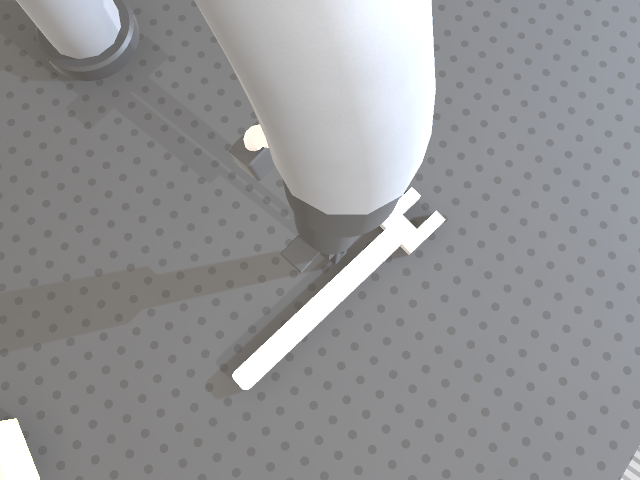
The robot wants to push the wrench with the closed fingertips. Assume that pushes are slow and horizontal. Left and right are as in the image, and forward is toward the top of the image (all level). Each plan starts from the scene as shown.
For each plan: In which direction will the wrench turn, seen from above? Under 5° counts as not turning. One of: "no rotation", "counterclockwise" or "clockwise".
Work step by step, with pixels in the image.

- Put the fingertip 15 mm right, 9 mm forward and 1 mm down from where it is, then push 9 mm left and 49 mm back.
Center of mass: (345, 282)
Path: (350, 241) to (339, 298)
Looking along the push, its line passes 2 mm right of the center of mass.
That leaves almost no lever to turn it.
Answer: no rotation

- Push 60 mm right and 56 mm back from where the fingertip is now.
Center of mass: (345, 282)
Path: (333, 252) to (405, 317)
Looking along the push, its line passes 13 mm left of the center of mass.
Pushing on the left turns it clockwise.
Answer: clockwise
